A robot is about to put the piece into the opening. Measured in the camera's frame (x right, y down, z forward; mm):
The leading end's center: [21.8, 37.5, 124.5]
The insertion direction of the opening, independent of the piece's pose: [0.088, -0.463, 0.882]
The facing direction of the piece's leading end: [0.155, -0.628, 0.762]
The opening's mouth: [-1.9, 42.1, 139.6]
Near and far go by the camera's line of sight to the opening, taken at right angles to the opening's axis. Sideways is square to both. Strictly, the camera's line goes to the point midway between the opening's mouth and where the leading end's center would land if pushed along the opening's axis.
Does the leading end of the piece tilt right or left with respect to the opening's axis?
right

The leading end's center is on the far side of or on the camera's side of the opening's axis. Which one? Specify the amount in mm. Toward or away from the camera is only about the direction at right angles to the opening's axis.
camera's side, 10.8 mm

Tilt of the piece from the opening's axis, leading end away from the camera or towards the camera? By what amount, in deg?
towards, 12°

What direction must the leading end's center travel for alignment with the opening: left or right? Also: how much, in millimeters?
left, 24.7 mm
